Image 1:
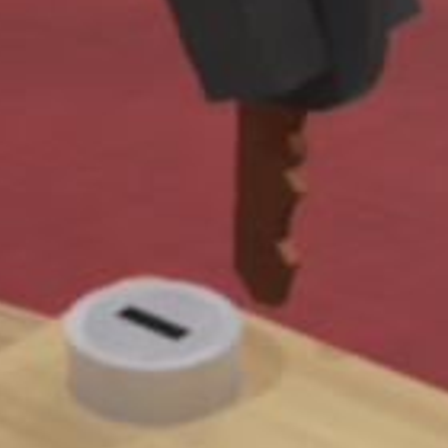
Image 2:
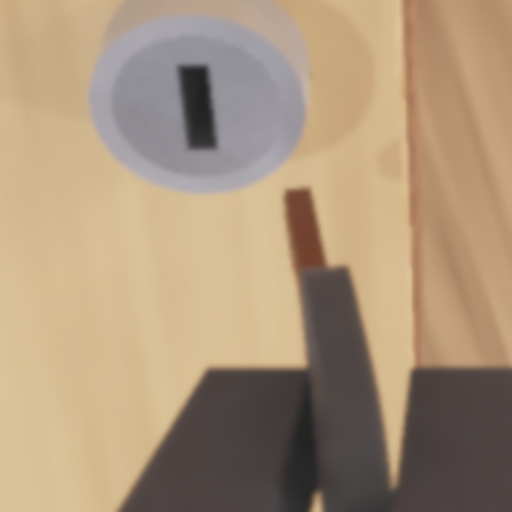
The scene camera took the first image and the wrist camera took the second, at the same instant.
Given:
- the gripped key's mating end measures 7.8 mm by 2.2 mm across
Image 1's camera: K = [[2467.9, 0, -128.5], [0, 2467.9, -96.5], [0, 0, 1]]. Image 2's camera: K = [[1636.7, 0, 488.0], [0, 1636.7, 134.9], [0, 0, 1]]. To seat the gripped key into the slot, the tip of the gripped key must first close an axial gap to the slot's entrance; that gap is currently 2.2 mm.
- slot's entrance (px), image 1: (152, 323)
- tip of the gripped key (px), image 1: (270, 302)
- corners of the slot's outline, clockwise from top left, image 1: (112, 315), (129, 305), (193, 331), (176, 342)
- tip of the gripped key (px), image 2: (296, 208)
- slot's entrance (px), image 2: (197, 107)
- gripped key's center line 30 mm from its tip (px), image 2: (344, 443)
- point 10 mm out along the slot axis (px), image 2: (184, 180)
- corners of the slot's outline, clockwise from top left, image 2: (176, 65), (209, 64), (218, 149), (187, 149)
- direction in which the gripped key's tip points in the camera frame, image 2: [-0.21, -0.49, 0.85]
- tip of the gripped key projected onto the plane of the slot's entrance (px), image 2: (298, 193)
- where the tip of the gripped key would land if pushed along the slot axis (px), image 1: (270, 322)

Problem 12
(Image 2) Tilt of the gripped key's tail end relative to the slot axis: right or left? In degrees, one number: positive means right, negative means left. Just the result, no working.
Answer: 8

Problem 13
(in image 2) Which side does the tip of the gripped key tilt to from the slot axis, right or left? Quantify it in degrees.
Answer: left, 8°

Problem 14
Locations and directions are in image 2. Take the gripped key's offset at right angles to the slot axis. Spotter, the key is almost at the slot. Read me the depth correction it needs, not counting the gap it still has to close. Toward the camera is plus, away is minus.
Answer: +7 mm

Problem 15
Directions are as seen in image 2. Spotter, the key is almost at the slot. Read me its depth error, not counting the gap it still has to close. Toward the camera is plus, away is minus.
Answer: -7 mm

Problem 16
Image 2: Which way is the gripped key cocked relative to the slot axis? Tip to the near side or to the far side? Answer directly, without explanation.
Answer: far side

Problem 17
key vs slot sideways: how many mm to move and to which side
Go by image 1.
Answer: 12 mm, left

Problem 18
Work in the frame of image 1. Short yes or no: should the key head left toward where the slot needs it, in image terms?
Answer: Yes
